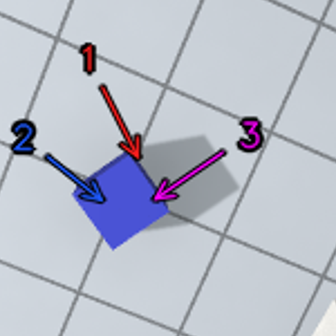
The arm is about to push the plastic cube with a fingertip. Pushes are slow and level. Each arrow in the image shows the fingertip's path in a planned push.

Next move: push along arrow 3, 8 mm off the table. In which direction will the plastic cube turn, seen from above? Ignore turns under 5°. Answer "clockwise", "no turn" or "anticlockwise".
clockwise
